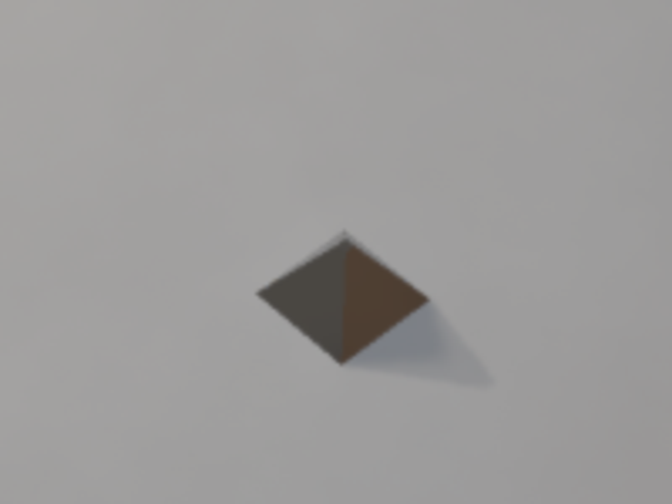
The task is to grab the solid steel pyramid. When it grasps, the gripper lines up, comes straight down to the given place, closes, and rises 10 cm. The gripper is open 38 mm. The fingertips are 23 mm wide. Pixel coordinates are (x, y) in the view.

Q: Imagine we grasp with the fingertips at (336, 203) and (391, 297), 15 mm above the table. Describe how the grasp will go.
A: It slips out of the fingers as they lift.
